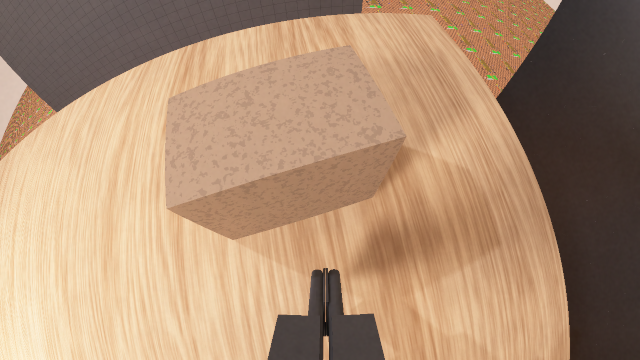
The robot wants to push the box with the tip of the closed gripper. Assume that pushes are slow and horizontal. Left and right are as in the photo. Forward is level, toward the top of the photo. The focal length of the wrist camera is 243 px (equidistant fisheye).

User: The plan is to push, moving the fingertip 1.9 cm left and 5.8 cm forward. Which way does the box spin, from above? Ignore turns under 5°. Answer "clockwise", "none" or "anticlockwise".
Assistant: none

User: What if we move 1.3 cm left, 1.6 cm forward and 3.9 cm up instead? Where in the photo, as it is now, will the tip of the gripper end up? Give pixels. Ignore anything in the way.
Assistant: [290, 248]

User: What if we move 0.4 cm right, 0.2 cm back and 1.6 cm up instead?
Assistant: [333, 290]

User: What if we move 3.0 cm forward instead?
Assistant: [325, 229]

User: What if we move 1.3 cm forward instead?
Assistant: [325, 260]

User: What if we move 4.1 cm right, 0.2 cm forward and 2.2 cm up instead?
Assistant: [415, 278]
